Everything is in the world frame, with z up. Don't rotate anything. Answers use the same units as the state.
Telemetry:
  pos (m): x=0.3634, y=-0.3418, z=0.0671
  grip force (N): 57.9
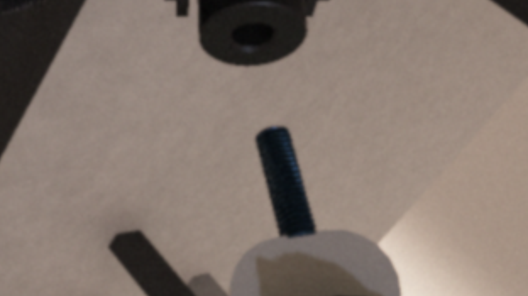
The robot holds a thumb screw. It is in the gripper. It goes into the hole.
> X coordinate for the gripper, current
0.3634
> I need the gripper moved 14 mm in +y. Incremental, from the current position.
x=0.0000, y=0.0140, z=0.0000
